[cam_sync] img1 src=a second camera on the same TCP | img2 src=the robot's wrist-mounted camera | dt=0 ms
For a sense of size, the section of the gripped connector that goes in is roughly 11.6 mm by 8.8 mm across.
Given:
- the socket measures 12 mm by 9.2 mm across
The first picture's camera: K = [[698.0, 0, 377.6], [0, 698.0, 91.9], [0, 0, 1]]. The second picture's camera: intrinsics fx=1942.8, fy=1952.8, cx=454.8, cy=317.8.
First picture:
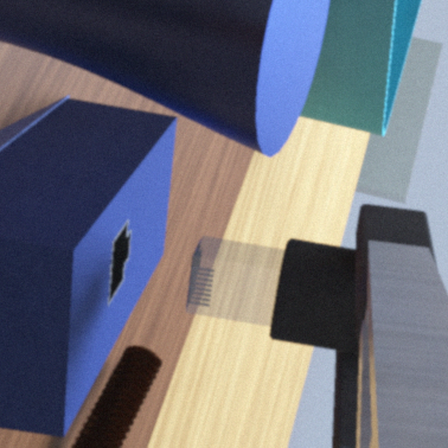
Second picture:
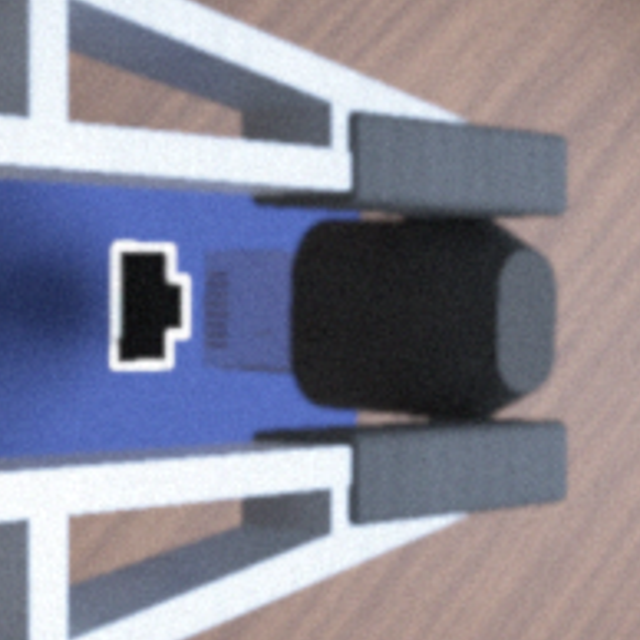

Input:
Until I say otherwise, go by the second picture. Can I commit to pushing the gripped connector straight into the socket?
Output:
Yes. It's lined up and straight, so push it straight in.
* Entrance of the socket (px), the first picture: (118, 261)
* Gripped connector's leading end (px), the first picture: (193, 273)
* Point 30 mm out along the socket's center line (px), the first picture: (289, 288)
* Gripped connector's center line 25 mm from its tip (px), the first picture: (334, 297)
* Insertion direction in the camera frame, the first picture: [-0.98, -0.17, -0.06]
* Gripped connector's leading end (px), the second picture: (226, 309)
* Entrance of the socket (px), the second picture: (143, 306)
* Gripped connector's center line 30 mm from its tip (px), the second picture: (446, 317)
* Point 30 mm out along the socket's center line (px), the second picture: (345, 313)
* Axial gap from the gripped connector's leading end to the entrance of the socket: 13.1 mm
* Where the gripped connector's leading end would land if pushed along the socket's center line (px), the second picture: (143, 306)
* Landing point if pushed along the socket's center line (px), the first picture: (118, 261)

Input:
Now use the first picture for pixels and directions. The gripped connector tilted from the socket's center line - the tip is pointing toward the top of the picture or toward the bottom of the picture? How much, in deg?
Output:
Up, 0.6°
